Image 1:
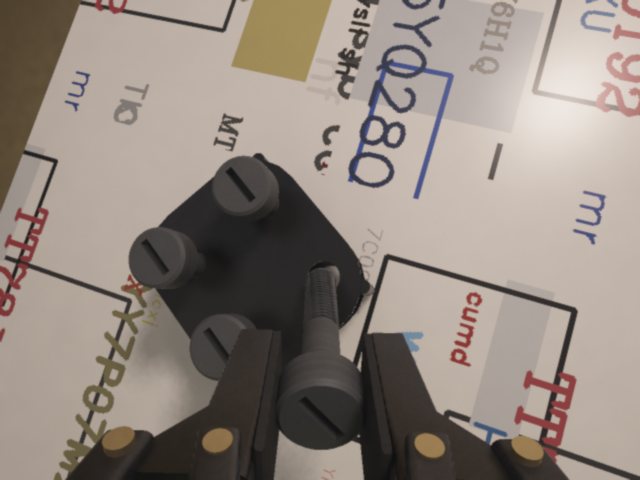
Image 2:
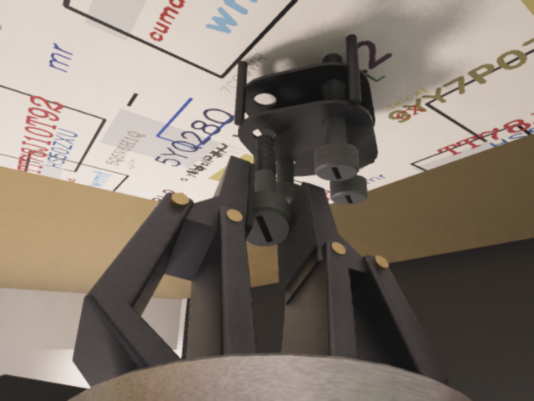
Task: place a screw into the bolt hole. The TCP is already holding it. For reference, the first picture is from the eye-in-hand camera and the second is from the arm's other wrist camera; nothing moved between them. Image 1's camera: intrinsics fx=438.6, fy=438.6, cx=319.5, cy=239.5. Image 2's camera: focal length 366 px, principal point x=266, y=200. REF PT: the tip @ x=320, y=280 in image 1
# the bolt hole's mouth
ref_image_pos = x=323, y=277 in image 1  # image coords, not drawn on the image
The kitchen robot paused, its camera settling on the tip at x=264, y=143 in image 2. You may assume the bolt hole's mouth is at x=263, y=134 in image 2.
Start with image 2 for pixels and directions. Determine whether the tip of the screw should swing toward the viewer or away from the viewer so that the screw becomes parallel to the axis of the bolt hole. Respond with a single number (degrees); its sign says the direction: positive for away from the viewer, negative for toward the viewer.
-32
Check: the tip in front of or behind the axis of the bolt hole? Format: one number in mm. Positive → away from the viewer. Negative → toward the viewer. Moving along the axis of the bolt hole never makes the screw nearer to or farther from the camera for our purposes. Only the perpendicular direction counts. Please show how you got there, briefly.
Tip at x=264, y=143, bolt hole at x=263, y=134
Gap along the axis ≈ 5.4 mm
Pushed straight in, it lands at x=264, y=132
Its miss has a component of 1.6 px toward the viewer
Scale that way ≈ 1.05 px/mm
Offset = 1.6 / 1.05 = 1.5 mm
Answer: -1.5
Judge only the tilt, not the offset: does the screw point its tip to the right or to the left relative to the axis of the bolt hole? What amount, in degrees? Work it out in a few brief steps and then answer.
Tip at x=264, y=143
50 mm back along its center line: x=264, y=210
If it were straight, that would be at x=261, y=246
The difference has a component of 2.1 px to the right
At about 2.5 px/mm, that's 2.1 / 2.5 = 0.8 mm
Its tail end leans asin(0.8 / 50) = 1° that way, so its tip points to the left
Answer: 1 degree left
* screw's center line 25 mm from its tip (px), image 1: x=321, y=323
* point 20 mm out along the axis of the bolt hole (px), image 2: x=262, y=172
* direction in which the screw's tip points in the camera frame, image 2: [-0.01, -0.62, 0.78]
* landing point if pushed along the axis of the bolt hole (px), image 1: x=323, y=281
